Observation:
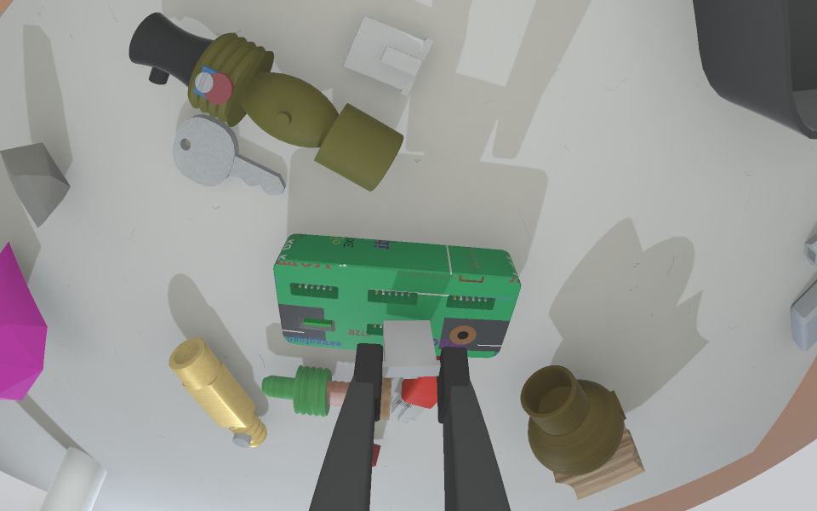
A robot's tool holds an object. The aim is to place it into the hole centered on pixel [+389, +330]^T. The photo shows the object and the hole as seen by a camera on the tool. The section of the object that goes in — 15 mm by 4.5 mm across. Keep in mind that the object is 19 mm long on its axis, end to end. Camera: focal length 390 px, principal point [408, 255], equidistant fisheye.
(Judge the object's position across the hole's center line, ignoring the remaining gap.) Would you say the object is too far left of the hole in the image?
No
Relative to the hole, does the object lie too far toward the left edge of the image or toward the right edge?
It lies too far toward the right edge.
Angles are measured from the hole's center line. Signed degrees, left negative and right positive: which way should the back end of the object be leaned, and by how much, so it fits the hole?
-5°
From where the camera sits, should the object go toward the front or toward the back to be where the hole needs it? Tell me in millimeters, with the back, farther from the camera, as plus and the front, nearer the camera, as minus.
+5 mm
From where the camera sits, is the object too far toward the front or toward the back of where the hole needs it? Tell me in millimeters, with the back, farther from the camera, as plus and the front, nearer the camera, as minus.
-5 mm
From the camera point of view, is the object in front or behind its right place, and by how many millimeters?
In front, 5 mm
